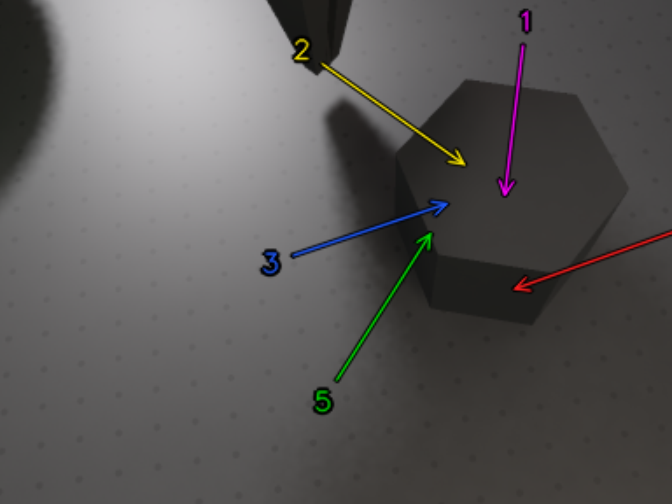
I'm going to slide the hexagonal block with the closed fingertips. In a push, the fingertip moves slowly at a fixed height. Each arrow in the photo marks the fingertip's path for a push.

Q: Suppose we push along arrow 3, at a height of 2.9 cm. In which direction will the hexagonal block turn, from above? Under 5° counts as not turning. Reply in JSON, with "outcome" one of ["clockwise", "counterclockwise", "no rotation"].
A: {"outcome": "no rotation"}
